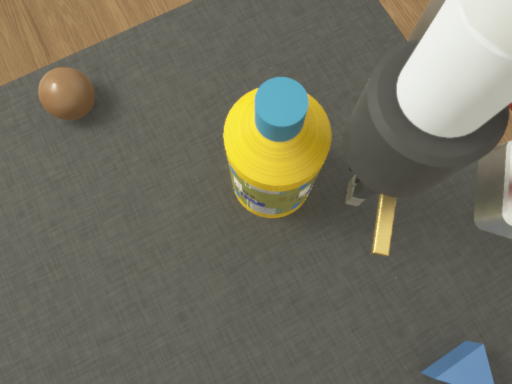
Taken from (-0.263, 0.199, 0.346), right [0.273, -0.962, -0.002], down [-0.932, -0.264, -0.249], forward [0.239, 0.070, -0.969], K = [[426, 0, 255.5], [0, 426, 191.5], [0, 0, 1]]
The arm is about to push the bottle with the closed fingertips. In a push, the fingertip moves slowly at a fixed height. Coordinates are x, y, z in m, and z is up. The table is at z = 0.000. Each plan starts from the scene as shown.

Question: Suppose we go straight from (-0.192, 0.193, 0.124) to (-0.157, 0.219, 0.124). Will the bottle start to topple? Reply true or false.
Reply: true

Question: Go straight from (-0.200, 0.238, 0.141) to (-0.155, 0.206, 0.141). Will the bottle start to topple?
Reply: Yes
